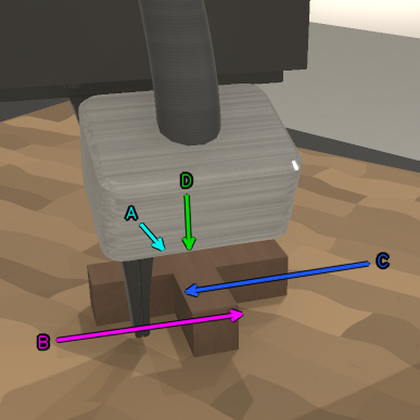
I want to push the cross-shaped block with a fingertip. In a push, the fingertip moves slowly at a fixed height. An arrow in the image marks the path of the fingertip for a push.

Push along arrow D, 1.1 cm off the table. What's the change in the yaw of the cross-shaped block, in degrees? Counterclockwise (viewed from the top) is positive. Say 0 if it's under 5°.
0

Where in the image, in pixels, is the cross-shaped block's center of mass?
(189, 280)

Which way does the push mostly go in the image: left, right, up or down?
down

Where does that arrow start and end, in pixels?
From (186, 195) to (189, 247)
